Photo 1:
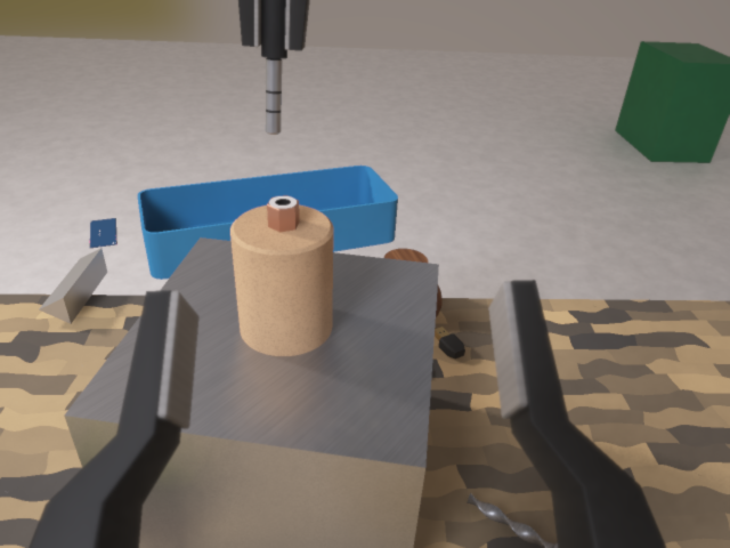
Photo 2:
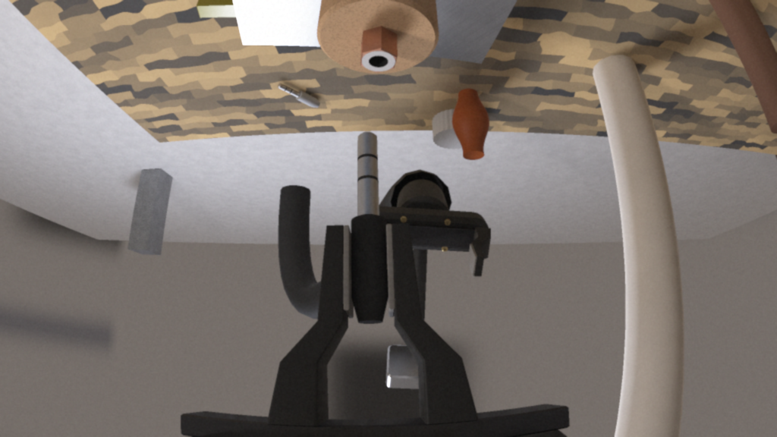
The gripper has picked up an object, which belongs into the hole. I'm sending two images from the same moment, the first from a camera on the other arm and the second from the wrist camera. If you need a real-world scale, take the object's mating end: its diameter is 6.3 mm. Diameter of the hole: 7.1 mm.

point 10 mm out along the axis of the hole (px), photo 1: (282, 181)
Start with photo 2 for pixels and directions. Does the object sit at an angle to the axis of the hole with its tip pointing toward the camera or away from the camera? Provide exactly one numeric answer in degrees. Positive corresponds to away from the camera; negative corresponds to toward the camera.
6.8
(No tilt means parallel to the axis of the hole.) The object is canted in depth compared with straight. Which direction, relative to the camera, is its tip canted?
Away from the camera
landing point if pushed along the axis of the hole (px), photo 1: (276, 201)
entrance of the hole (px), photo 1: (283, 202)
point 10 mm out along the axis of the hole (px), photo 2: (377, 83)
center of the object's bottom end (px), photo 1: (273, 133)
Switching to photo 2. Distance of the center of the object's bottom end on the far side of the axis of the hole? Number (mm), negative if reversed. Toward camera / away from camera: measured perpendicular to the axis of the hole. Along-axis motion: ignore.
0
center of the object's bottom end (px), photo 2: (367, 135)
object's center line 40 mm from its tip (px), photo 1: (274, 29)
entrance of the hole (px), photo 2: (378, 61)
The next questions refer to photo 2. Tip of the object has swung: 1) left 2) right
1
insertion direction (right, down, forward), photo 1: [-0.04, 0.83, 0.55]
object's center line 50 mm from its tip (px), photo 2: (369, 288)
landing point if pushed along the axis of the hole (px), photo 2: (370, 60)
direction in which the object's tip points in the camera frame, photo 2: [-0.03, -0.92, 0.39]
